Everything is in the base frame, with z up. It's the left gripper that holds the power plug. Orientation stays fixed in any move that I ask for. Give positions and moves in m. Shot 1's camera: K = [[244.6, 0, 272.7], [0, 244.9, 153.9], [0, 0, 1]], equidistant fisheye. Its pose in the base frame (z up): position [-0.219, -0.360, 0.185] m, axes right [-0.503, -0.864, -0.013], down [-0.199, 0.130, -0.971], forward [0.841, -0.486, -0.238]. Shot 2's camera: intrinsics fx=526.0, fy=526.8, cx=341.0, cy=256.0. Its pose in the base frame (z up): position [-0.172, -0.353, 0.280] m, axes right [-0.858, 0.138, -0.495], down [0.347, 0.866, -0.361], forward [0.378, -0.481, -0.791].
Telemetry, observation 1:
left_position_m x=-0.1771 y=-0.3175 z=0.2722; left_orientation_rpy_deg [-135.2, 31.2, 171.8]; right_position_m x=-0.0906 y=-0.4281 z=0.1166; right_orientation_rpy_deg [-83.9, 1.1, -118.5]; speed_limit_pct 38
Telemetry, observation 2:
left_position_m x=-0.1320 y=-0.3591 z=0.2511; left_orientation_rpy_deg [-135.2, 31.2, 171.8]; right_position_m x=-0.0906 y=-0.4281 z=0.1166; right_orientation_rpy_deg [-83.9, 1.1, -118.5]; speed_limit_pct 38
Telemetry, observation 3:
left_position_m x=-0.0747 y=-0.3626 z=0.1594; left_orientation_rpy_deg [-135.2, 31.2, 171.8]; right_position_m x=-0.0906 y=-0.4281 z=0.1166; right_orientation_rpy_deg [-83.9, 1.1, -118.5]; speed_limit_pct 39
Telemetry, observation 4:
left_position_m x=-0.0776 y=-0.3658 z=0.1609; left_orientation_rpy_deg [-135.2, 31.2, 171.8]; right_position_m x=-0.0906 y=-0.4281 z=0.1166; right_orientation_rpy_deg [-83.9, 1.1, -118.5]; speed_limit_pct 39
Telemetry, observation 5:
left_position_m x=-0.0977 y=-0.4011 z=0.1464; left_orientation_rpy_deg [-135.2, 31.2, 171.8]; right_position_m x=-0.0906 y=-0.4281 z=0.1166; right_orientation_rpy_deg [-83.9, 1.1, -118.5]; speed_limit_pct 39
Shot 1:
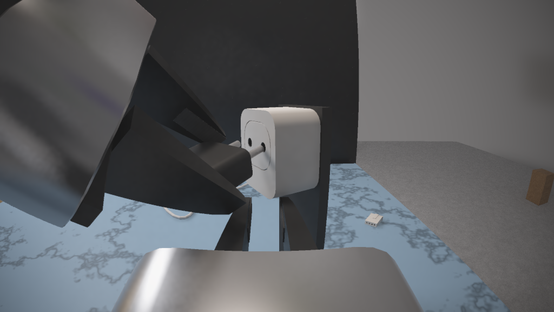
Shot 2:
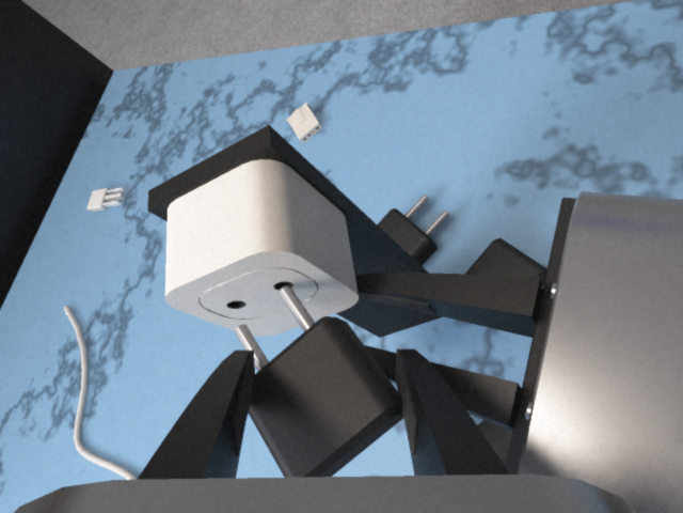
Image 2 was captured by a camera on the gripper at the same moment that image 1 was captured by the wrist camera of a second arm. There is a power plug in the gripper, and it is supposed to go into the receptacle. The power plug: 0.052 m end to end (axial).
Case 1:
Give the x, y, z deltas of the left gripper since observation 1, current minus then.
x=0.0794 y=-0.0836 z=-0.1258
